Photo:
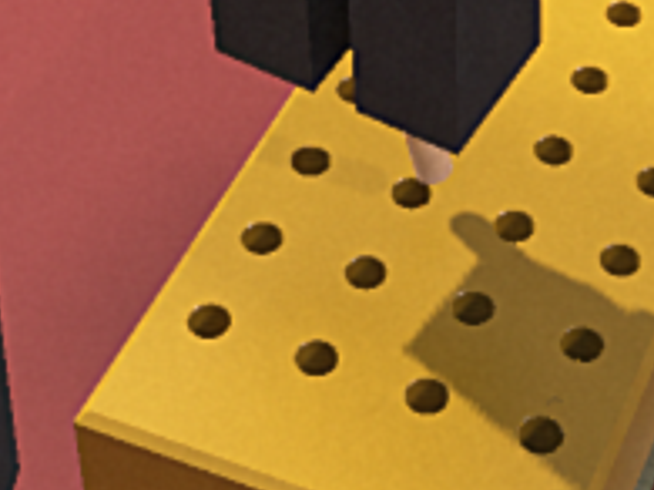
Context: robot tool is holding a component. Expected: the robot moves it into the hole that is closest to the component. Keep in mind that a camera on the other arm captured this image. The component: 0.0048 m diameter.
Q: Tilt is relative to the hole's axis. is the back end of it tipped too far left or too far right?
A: left
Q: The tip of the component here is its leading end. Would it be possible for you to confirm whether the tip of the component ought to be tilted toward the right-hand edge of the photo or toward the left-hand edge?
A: It ought to be tilted toward the left-hand edge.
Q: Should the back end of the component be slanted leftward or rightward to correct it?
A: It should be slanted rightward.
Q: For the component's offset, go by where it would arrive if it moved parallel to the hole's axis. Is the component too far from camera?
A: No
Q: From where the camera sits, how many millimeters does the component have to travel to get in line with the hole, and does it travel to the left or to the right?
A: 2.8 mm, to the left
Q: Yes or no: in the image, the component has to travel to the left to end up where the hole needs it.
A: Yes
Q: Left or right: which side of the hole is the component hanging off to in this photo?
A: right
